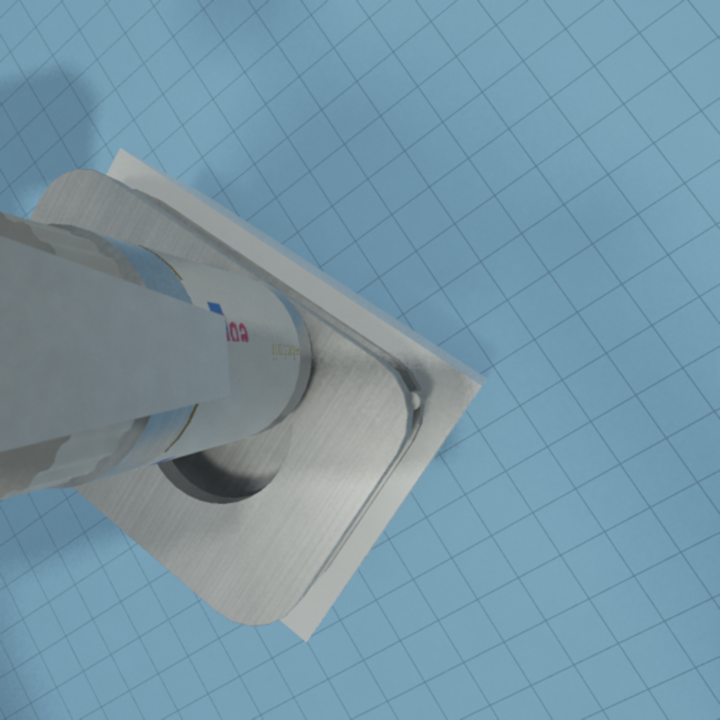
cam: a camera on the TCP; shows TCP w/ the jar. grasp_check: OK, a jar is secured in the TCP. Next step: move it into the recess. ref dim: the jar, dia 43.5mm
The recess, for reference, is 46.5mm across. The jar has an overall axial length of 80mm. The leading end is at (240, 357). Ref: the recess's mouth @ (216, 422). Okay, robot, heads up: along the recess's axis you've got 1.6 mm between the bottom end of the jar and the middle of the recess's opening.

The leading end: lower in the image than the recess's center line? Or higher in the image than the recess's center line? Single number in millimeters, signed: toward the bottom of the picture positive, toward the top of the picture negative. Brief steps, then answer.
Leading end at (240, 357), recess at (216, 422)
Gap along the axis ≈ 1.6 mm
Pushed straight in, it lands at (243, 357)
Its miss has a component of 61.6 px toward the top of the picture
Scale that way ≈ 3.54 px/mm
Offset = 61.6 / 3.54 = 17.4 mm
Answer: -17.4
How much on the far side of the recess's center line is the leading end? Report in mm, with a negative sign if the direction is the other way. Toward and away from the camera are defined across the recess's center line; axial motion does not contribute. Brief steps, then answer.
Leading end at (240, 357), recess at (216, 422)
Gap along the axis ≈ 1.6 mm
Pushed straight in, it lands at (243, 357)
Its miss has a component of 33.3 px to the near side
Scale that way ≈ 3.21 px/mm
Offset = 33.3 / 3.21 = 10.4 mm
Answer: -10.4
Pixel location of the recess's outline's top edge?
(208, 341)
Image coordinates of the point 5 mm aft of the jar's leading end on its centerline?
(231, 357)
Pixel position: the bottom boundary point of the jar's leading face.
(248, 428)
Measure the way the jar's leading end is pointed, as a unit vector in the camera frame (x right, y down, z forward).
[0.27, 0.00, 0.96]
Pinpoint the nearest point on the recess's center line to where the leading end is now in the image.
(213, 422)
